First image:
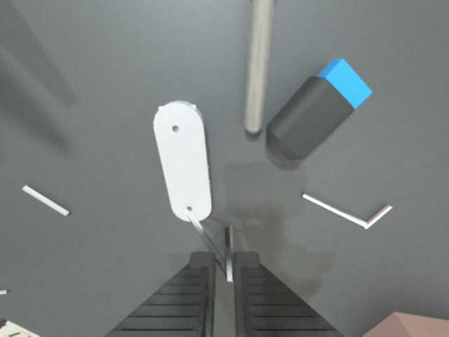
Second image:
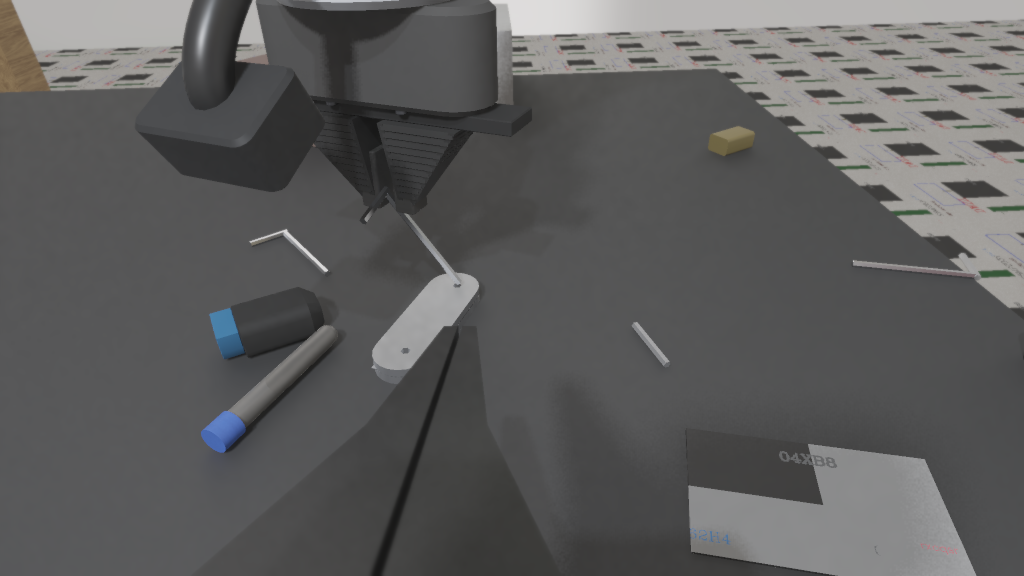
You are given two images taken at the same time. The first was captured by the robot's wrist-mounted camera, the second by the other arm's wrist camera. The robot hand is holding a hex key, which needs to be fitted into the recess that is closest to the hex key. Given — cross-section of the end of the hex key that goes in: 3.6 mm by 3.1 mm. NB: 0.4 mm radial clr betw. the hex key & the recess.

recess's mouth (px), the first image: (189, 208)
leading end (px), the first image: (186, 210)
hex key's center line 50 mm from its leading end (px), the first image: (218, 257)
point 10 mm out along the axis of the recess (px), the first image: (186, 219)
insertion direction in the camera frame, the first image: [0.00, -0.47, 0.88]
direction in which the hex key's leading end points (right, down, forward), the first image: [-0.45, -0.20, 0.87]
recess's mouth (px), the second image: (457, 285)
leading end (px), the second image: (459, 282)
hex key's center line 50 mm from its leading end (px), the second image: (399, 208)
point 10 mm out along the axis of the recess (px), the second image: (455, 269)
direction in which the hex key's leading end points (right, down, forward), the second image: [0.52, 0.69, 0.51]
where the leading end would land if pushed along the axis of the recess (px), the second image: (459, 286)
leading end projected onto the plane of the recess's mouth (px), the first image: (187, 208)

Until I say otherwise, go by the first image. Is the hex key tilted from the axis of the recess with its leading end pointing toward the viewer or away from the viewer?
away

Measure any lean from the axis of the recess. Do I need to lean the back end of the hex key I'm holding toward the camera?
No.

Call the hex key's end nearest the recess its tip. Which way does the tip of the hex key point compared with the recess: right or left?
Left

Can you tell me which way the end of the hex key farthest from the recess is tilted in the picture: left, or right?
Right

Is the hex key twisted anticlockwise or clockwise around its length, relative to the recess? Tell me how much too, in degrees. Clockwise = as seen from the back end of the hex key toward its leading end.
Can't tell exactly from this view: probably between 25.0 degrees clockwise and 17.0 degrees anticlockwise. I'd look again from closer, or from another side.
